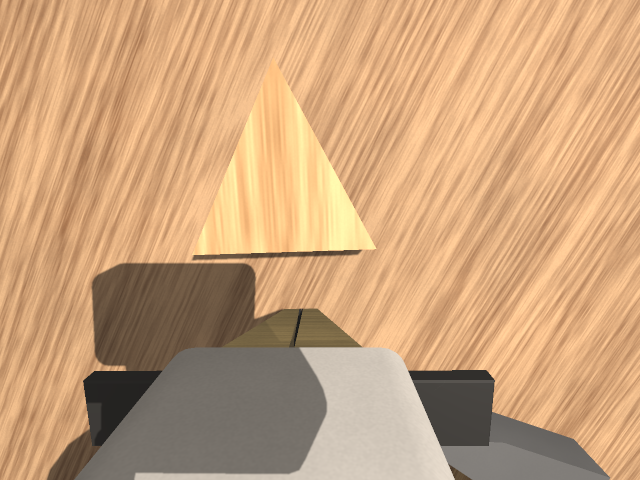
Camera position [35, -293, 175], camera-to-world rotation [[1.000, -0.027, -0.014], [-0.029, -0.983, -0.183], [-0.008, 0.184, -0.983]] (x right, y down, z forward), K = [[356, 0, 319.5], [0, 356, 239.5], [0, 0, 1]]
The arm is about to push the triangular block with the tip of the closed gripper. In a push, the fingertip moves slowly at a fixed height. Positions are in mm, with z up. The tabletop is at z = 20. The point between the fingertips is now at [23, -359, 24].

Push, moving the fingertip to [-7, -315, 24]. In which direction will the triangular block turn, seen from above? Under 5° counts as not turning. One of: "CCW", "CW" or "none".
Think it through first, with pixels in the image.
The push goes from [301, 323] to [226, 229].
In the image, it goes mostly up.
The center of mass is at [282, 190].
The push's line passes left of the center of mass.
Pushing up, left of the center of mass, turns it clockwise.
Answer: CW

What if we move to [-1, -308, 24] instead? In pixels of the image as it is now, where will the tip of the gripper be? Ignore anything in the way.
[239, 213]

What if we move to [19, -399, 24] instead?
[296, 404]

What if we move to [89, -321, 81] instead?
[525, 275]

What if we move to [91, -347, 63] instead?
[494, 332]
